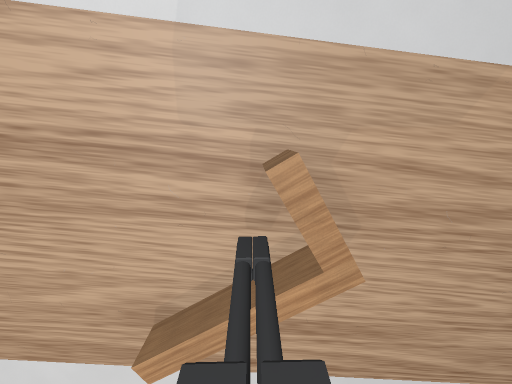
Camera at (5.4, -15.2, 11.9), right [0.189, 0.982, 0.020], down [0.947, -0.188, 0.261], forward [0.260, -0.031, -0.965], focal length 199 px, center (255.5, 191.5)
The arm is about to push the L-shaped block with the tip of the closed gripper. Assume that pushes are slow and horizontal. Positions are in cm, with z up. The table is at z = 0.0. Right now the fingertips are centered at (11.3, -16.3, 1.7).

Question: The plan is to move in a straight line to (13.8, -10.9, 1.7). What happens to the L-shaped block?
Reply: It slides, and turns clockwise by about 20° (seen from above).
